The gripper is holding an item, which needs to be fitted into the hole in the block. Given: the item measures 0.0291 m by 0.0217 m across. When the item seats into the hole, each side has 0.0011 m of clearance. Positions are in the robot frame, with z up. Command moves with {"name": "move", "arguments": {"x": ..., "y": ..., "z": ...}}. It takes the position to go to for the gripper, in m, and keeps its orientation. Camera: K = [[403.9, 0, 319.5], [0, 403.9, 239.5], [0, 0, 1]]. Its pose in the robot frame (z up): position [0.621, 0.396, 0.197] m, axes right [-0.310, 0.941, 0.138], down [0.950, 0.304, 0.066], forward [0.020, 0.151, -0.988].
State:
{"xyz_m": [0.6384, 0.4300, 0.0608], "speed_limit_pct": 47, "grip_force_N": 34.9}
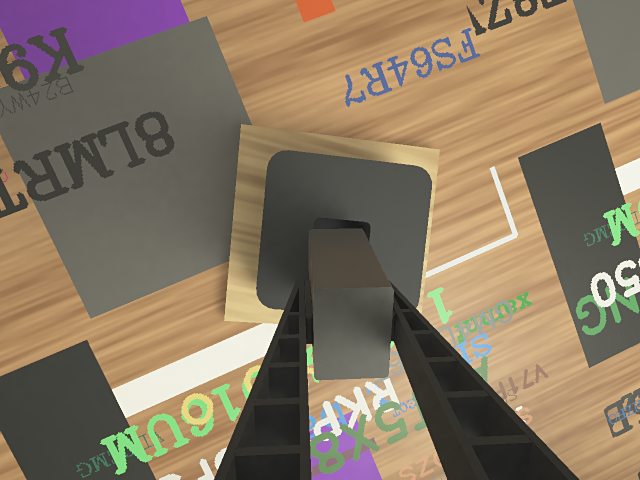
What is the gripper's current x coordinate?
0.6384 m

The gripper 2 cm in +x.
{"name": "move", "arguments": {"x": 0.6584, "y": 0.4300, "z": 0.0608}}

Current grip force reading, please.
34.9 N

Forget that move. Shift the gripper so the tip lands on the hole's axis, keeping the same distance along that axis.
{"name": "move", "arguments": {"x": 0.6359, "y": 0.4317, "z": 0.0608}}
